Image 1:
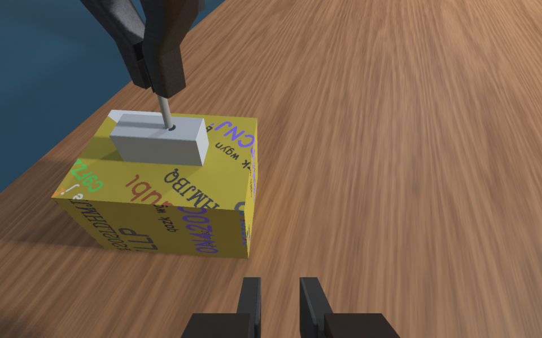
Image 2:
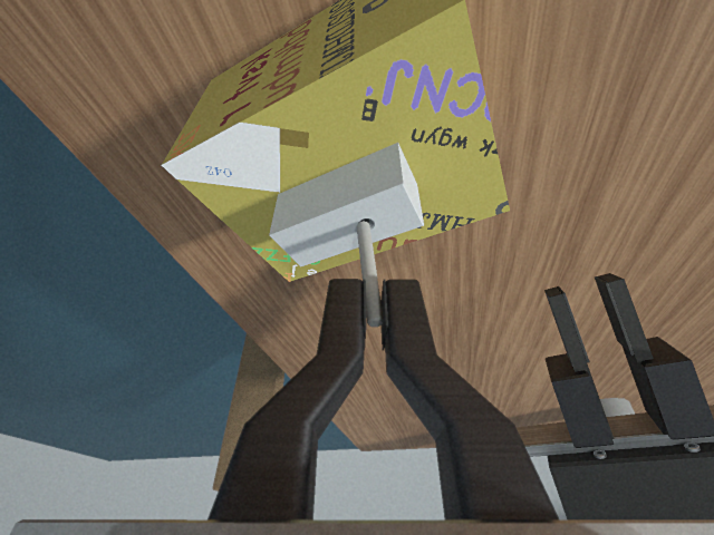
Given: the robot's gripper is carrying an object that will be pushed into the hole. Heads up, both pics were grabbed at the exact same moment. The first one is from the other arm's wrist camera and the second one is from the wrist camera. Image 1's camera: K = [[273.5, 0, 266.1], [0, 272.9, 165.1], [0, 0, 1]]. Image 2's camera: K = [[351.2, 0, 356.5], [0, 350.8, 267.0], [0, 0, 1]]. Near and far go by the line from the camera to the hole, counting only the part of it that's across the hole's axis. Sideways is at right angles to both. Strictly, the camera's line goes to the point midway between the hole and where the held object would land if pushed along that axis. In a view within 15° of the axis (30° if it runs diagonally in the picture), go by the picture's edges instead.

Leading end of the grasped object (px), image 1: [169, 126]
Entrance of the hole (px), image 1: [170, 127]
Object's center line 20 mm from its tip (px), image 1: [162, 99]
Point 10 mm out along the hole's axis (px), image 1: [166, 114]
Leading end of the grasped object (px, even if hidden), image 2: [362, 225]
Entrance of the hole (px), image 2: [366, 224]
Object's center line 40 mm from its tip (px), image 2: [375, 323]
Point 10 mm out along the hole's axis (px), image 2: [367, 245]
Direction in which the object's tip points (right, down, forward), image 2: [-0.08, -0.76, 0.65]
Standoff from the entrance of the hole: 0.3 mm
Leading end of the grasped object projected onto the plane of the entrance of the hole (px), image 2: [362, 224]
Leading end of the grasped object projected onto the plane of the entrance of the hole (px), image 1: [169, 126]

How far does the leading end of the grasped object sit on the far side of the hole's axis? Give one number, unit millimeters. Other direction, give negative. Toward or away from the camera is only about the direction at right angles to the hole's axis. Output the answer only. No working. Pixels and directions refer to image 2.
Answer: 0.0

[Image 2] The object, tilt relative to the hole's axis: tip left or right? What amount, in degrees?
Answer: Left, 4.5 deg

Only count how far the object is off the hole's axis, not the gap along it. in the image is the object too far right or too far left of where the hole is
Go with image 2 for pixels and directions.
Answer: too far left

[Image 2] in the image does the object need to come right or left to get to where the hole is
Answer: right

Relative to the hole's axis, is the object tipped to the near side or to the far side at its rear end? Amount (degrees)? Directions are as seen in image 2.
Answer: Near side, 1.5 deg

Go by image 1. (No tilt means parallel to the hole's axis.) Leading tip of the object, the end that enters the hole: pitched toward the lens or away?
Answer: Away
